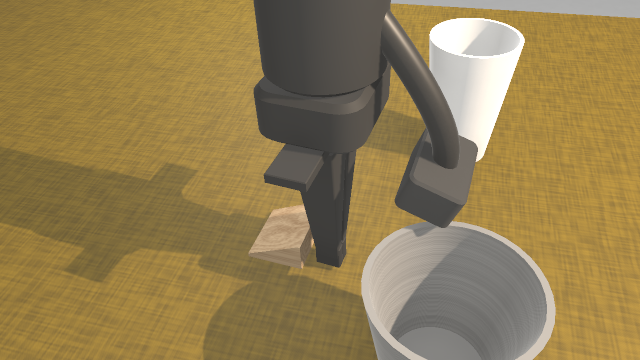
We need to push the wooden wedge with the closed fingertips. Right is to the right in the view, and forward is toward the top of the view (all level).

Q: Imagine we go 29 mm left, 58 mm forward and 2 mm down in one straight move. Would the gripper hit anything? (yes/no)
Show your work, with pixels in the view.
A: Path of the gripper's tip: (331, 257) to (293, 202)
Height above the table: 5 mm to 3 mm
After 13 mm, a finger hits the wooden wedge at (308, 247).
Answer: yes
